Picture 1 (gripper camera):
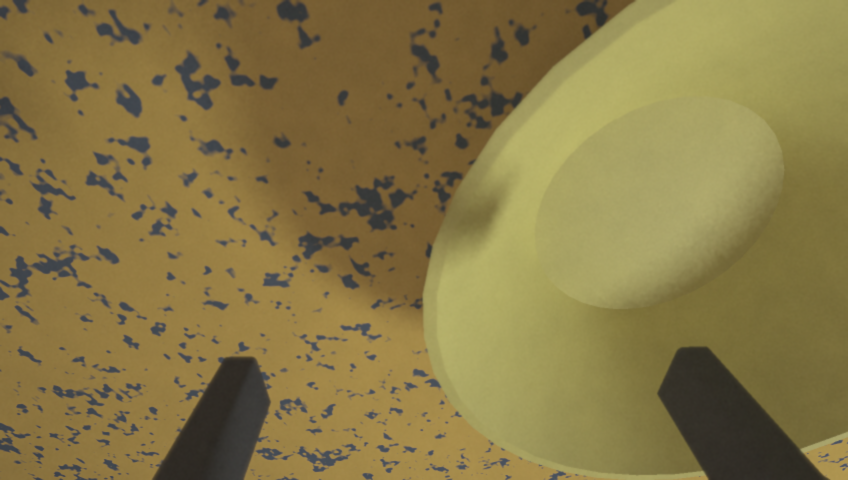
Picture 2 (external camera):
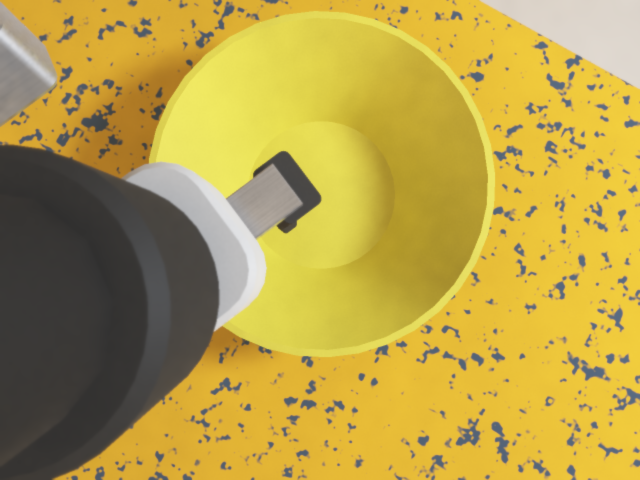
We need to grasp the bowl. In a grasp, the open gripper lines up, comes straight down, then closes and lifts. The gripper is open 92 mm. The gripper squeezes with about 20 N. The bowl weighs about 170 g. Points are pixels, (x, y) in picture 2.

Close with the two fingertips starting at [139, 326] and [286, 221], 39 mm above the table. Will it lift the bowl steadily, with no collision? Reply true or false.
false
